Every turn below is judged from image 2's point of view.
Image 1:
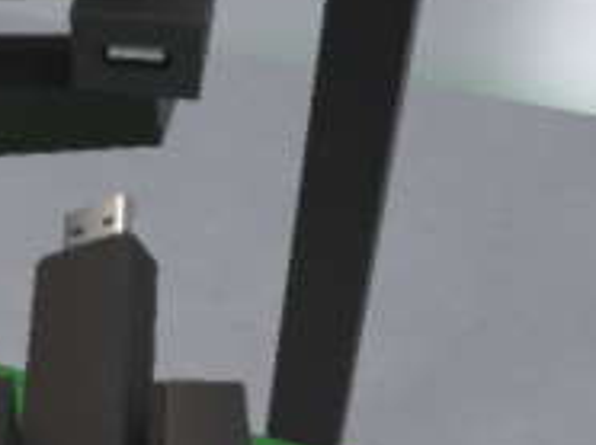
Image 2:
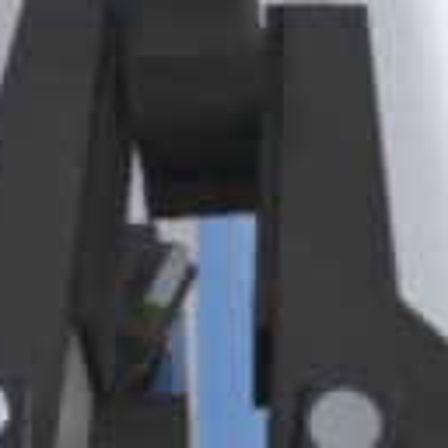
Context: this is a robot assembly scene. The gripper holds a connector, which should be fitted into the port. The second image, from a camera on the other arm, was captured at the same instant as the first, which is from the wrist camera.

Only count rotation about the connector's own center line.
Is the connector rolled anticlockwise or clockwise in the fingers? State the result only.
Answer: Clockwise
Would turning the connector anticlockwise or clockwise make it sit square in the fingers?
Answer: Anticlockwise
